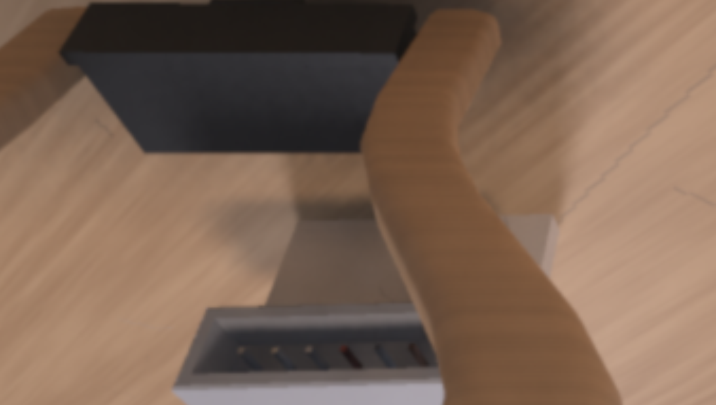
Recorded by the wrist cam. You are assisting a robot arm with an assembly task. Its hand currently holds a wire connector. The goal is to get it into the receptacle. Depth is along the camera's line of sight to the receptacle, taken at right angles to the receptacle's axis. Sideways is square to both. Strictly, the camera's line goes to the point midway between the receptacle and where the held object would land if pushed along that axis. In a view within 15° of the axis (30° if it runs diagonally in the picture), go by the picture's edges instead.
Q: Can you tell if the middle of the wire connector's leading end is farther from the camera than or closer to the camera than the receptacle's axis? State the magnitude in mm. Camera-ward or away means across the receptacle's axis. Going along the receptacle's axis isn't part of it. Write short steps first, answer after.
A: Leading end at (299, 132), receptacle at (338, 342)
Gap along the axis ≈ 21.9 mm
Pushed straight in, it lands at (368, 235)
Its miss has a component of 72.5 px farther from the camera
Scale that way ≈ 6.18 px/mm
Offset = 72.5 / 6.18 = 11.7 mm
Answer: farther, 11.7 mm
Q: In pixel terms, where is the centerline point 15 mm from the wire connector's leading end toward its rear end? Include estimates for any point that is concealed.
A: (249, 44)
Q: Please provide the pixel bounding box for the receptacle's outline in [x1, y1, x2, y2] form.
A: [191, 311, 480, 374]
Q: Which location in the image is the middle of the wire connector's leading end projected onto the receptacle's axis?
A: (260, 243)
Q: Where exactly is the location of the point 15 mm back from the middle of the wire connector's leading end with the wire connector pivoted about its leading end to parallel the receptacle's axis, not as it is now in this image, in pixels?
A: (242, 44)
